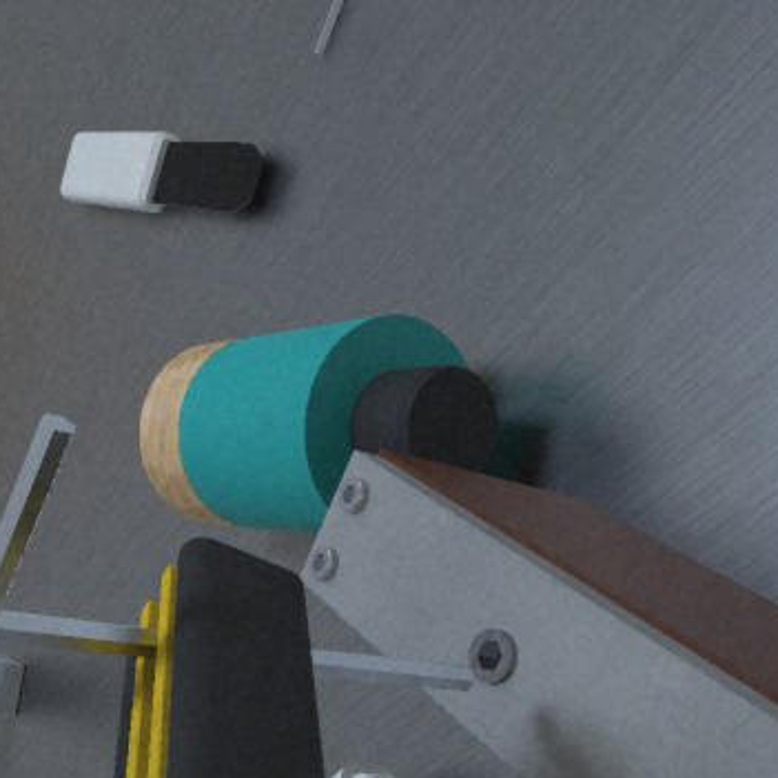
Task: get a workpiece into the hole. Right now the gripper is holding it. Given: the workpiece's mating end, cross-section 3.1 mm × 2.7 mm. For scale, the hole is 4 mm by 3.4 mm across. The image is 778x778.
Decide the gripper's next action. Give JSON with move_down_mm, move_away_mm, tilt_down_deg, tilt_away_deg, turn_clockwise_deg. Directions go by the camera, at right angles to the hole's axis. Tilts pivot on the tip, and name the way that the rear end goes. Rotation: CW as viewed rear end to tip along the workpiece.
{"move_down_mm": -3.0, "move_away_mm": 7.1, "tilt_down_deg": -1, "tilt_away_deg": 0, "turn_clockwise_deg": -10}
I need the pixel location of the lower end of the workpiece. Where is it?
(465, 678)
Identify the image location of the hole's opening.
(489, 655)
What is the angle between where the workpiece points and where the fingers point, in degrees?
68°
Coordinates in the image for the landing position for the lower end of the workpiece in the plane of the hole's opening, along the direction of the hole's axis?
(533, 687)
